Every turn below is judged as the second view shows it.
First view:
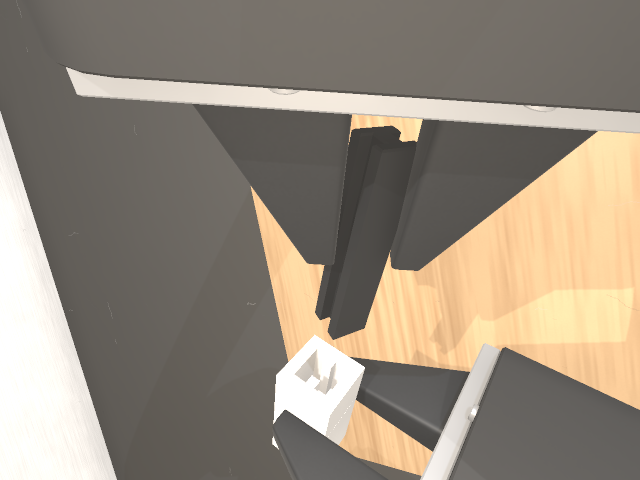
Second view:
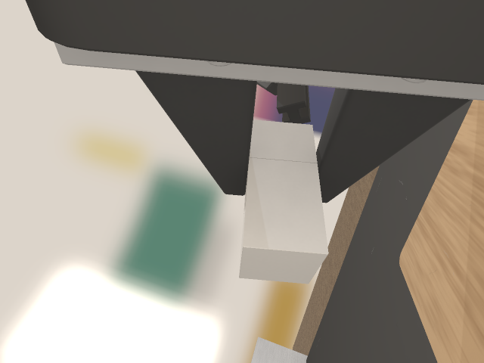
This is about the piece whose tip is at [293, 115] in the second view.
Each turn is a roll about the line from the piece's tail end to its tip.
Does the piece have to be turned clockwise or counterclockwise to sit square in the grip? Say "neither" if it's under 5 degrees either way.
Counterclockwise

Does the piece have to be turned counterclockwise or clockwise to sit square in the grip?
Counterclockwise
